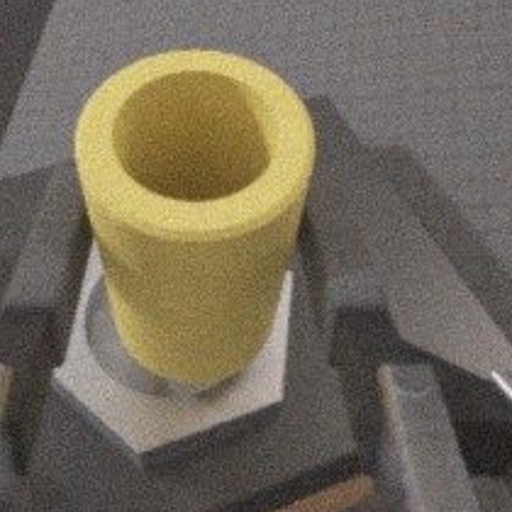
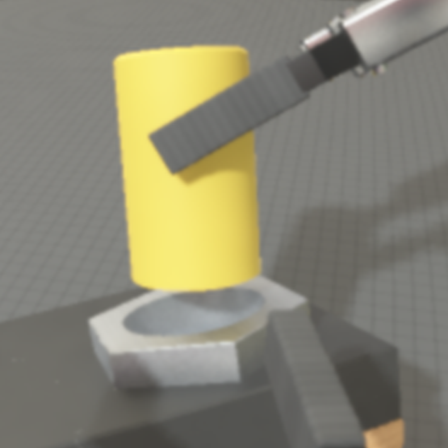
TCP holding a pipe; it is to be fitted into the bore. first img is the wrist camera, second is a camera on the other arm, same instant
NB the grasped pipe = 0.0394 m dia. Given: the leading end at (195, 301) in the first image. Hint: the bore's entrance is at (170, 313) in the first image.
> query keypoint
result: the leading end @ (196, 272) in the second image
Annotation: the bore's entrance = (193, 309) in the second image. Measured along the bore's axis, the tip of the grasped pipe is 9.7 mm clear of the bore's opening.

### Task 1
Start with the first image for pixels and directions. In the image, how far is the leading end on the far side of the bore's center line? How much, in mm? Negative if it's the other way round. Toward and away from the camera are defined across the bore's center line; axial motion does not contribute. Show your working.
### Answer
The first image: leading end at (195, 301), bore at (170, 313)
The second image: leading end at (196, 272), bore at (193, 309)
Let g be the gap along the axis, d the offset away from the first image's camera, and s the offset to the right in the first image
s ≈ 6.3 mm
In the first image it looks 2.3 mm out along the axis: 0.49 g + 0.87 d - 0.03 s = 2.3
In the second image it looks 11.1 mm out along the axis: 0.95 g + 0.02 d + 0.3 s = 11.1
Solving: g = 9.8 mm, d = -2.6 mm
So: -2.6
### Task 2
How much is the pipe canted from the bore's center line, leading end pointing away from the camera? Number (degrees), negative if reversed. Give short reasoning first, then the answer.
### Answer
If it were straight, the pipe would be seen about 30° from end-on
It's seen about 24° from end-on
Its rear end leans 30 - 24 = 6° towards the camera, so its leading end points away from the camera
So: 6
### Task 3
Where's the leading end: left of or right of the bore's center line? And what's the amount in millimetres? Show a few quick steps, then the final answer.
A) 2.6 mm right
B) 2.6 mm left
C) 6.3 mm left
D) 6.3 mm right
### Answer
Leading end at (195, 301), bore at (170, 313)
Gap along the axis ≈ 9.7 mm
Pushed straight in, it lands at (195, 321)
Its miss has a component of 24.6 px right
Scale that way ≈ 3.93 px/mm
Offset = 24.6 / 3.93 = 6.3 mm
So: D
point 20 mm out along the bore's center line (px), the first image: (167, 270)
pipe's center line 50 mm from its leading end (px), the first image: (195, 188)
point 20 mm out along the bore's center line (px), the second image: (181, 246)
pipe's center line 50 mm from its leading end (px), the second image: (185, 109)
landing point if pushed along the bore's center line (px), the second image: (201, 302)
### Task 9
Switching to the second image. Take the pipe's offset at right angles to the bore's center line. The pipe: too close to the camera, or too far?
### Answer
Too far
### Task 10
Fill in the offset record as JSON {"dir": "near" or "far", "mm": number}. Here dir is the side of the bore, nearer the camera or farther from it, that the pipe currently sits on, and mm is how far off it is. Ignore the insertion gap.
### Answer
{"dir": "far", "mm": 6.1}
